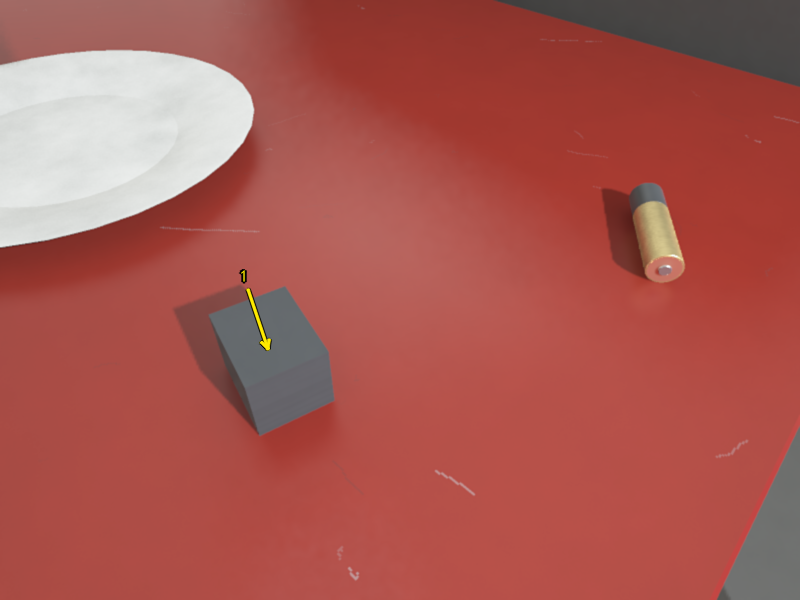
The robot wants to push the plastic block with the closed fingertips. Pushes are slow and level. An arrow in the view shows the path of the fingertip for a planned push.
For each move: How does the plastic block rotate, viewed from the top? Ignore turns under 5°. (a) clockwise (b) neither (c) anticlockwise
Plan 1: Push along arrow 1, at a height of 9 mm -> b
